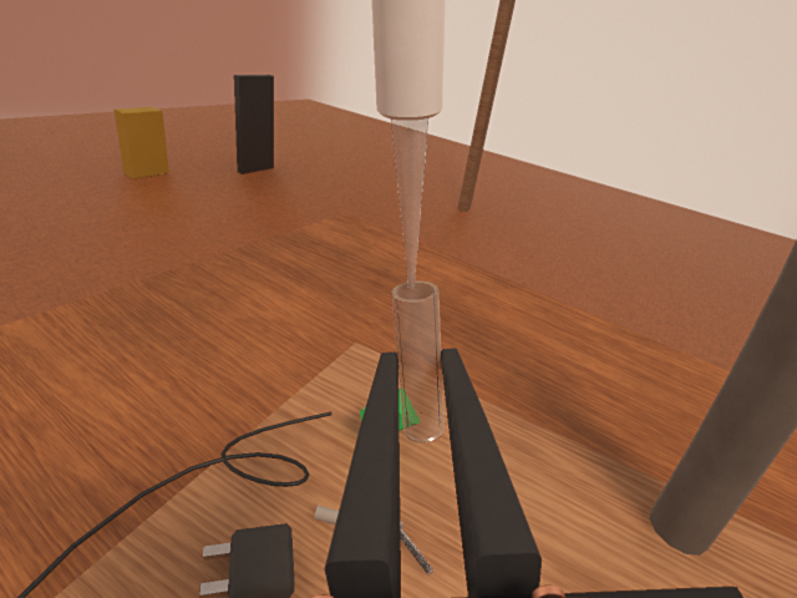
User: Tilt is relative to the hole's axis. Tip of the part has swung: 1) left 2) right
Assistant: 1
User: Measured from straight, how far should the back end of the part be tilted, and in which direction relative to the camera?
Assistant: 8°, away from the camera
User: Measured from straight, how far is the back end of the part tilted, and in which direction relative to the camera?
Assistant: 8°, toward the camera
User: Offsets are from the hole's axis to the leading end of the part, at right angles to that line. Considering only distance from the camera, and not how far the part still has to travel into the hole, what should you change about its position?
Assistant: Move it closer to the camera
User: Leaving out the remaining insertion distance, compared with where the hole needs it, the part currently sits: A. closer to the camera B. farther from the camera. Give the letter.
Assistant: B
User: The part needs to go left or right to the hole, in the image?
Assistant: Right
